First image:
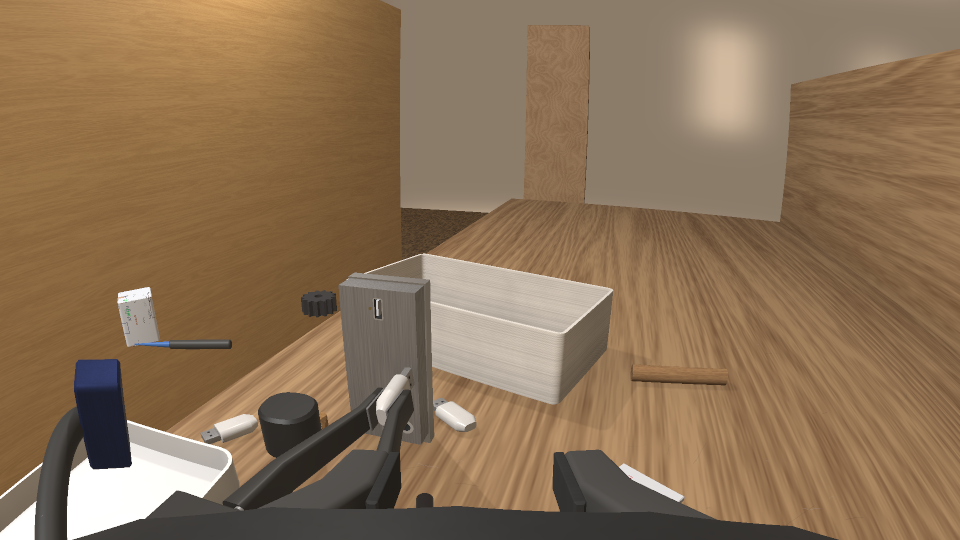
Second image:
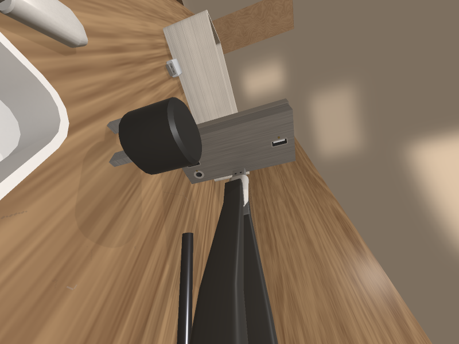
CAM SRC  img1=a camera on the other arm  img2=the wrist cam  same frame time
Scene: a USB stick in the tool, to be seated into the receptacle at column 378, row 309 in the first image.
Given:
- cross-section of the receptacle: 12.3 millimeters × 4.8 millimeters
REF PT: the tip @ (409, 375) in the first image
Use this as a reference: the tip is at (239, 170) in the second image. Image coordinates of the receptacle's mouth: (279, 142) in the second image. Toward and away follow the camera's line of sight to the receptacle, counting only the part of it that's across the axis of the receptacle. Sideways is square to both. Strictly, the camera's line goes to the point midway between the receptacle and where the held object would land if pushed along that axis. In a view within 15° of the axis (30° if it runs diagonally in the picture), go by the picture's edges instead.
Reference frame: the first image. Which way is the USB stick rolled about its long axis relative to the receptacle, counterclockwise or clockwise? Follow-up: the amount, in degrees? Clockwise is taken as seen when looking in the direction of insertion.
5.8 deg counterclockwise
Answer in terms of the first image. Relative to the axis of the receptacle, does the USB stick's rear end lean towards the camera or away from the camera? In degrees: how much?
4.1 deg away
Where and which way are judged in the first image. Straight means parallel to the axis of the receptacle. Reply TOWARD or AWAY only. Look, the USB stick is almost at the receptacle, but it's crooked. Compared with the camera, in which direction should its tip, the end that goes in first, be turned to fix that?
AWAY
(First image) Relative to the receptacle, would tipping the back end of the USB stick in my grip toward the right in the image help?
No
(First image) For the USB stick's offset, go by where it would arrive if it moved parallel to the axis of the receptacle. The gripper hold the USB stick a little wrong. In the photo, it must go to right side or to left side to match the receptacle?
Left side
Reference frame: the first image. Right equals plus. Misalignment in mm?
41 mm
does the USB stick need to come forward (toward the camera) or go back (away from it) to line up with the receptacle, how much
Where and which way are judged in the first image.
forward, 17 mm
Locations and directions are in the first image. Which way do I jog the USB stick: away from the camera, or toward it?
toward
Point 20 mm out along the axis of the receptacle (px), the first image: (363, 321)
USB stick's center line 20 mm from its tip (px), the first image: (397, 394)
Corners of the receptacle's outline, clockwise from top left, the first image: (373, 299), (381, 299), (382, 319), (374, 318)
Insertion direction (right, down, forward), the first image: [0.24, -0.28, 0.93]
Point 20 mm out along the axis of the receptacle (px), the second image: (285, 155)
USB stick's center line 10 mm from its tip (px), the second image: (238, 177)
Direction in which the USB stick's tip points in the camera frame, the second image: [0.09, -0.66, 0.75]
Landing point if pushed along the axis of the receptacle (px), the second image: (239, 169)
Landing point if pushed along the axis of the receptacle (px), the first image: (410, 374)
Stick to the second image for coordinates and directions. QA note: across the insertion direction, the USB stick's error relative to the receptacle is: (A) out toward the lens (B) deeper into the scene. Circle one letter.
B
